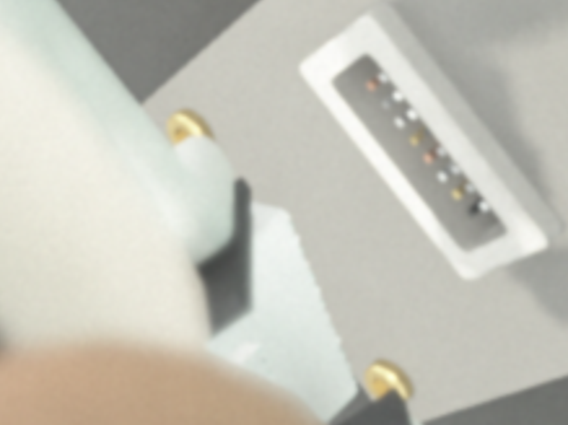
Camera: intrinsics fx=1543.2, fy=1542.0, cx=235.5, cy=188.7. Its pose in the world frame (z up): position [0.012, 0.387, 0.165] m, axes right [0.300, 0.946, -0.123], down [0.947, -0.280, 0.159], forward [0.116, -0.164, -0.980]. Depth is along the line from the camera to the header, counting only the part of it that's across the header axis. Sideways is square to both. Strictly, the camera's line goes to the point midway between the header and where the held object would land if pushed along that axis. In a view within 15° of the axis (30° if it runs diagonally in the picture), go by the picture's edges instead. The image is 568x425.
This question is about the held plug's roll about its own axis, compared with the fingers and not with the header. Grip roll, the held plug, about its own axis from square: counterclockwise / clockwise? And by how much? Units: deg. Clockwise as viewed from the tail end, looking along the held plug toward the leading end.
Clockwise, 23.6°
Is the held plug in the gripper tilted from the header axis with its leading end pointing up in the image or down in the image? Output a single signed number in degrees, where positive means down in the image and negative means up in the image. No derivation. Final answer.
-0.4
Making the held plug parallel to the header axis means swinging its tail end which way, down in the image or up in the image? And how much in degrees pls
Up, 0.4°
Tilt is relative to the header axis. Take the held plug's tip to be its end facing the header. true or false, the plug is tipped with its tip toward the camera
true
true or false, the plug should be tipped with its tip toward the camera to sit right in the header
false
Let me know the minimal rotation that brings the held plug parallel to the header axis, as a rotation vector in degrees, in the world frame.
[-4, -2, -1]
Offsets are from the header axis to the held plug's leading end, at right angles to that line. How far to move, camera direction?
2.1 mm toward the camera.
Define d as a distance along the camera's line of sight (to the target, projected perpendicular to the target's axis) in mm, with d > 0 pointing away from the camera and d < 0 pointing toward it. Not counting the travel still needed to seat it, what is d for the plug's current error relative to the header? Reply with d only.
2.1
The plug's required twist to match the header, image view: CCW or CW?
CCW
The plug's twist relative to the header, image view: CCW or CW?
CW
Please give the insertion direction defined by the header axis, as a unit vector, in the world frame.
[-0.26, 0.67, -0.70]
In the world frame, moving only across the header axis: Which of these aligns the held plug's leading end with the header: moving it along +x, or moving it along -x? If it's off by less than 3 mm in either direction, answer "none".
none
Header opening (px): (417, 155)
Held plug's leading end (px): (297, 294)
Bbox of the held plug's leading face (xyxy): [230, 193, 361, 392]
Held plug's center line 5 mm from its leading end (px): (256, 333)
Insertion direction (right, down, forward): [0.64, -0.54, 0.54]
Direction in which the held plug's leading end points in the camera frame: [0.66, -0.58, 0.48]
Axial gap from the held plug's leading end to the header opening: 1.71 cm
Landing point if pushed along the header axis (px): (420, 179)
